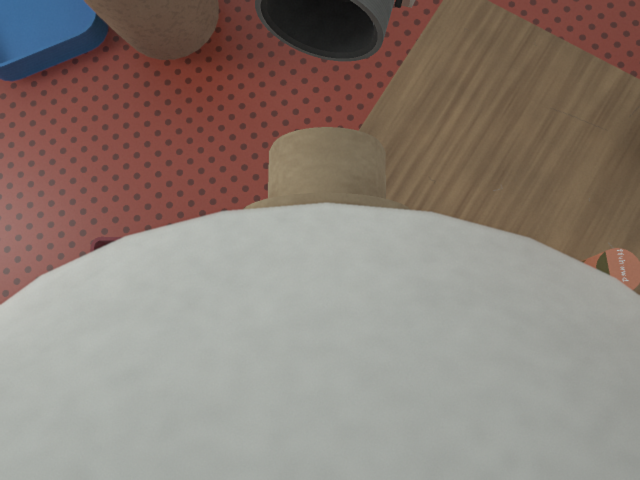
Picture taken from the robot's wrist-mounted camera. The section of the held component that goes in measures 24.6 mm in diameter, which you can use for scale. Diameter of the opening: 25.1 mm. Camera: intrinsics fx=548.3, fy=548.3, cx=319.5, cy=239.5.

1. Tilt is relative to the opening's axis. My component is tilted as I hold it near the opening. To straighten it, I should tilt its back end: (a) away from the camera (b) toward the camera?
a

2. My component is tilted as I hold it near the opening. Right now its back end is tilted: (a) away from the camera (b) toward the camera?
b

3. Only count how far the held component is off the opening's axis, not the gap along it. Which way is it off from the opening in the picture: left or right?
Right

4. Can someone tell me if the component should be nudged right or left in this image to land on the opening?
It should be nudged left.

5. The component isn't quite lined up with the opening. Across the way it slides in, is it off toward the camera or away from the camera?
toward

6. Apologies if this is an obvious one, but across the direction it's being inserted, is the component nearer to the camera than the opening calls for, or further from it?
nearer

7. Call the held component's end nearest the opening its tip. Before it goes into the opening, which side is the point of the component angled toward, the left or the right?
It's angled toward the left.
